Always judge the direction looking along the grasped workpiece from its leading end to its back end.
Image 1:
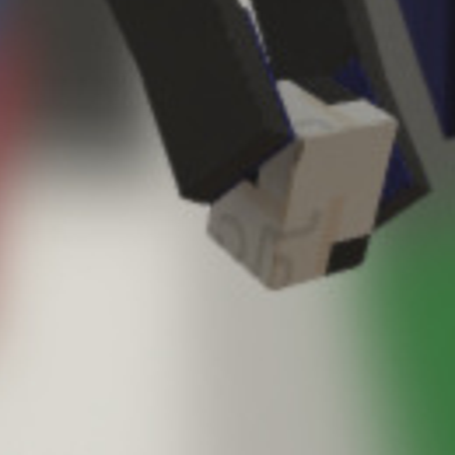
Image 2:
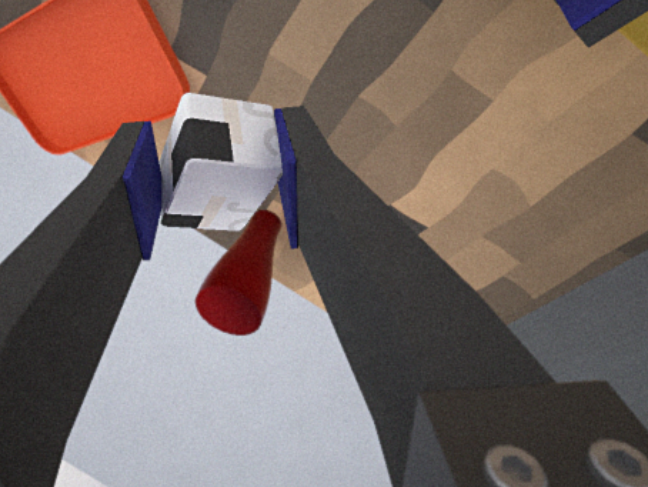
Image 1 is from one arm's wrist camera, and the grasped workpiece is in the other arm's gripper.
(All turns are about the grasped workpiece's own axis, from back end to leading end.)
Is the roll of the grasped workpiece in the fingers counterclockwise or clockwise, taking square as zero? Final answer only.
Counterclockwise
